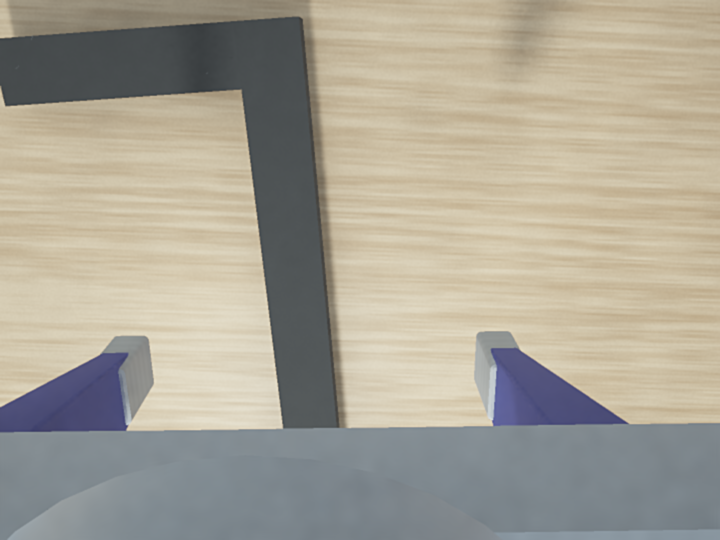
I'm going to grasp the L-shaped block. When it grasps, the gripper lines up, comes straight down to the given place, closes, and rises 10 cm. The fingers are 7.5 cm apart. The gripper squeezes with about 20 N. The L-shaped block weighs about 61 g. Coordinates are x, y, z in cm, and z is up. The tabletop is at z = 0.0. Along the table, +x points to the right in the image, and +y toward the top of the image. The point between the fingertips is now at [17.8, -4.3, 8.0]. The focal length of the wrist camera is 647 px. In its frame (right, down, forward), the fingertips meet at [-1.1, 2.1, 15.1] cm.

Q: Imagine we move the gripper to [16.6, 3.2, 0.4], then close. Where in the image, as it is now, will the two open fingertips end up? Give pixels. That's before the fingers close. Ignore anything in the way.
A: [159, 29] and [404, 27]

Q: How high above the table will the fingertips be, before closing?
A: 0.4 cm

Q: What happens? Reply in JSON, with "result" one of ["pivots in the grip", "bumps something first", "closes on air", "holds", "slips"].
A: {"result": "bumps something first"}
